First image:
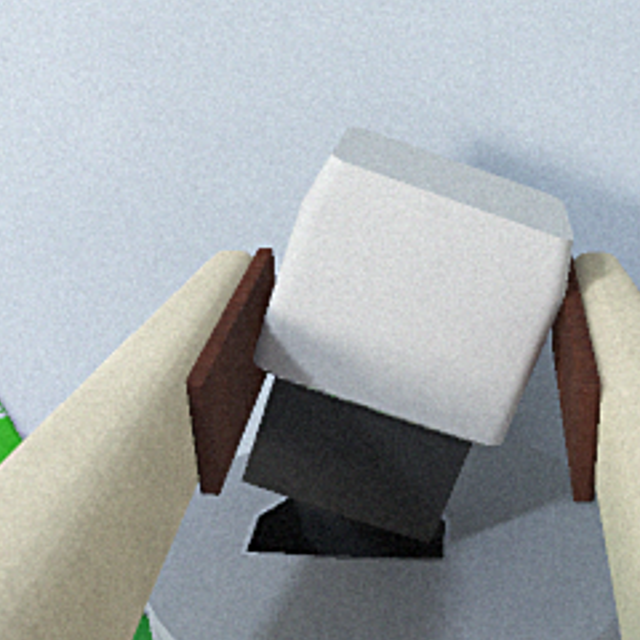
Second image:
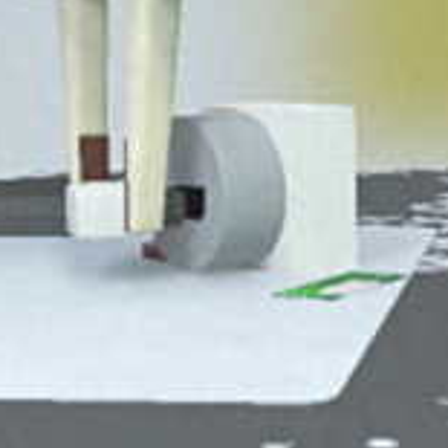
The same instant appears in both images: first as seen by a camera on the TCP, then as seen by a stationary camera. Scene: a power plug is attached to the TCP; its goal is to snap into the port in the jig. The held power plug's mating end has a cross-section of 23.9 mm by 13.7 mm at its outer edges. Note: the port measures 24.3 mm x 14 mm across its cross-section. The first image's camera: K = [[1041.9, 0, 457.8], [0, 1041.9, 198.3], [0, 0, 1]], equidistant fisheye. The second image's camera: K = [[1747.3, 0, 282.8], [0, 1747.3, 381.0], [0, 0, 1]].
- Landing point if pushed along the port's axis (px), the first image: [344, 521]
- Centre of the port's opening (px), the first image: [349, 525]
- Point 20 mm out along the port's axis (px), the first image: [342, 385]
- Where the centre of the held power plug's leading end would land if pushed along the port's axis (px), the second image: [190, 205]

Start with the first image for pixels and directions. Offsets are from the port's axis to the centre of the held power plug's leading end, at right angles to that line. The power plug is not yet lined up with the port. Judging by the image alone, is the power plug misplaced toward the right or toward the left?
Toward the left

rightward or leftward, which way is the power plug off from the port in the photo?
leftward

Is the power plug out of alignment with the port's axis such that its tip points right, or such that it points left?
Left
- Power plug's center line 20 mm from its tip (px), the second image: [128, 209]
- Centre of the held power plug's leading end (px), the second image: [178, 206]
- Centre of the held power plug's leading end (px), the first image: [342, 485]
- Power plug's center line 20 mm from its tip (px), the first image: [392, 350]

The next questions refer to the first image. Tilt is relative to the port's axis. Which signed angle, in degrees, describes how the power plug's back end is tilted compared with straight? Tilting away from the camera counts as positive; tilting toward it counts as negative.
-2.8°

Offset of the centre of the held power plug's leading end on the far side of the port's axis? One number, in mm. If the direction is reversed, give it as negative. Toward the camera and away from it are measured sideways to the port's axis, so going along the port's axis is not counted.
0.9

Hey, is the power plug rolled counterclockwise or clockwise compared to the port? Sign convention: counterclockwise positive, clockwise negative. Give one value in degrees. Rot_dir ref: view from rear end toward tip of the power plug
0.0
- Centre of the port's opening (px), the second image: [189, 203]
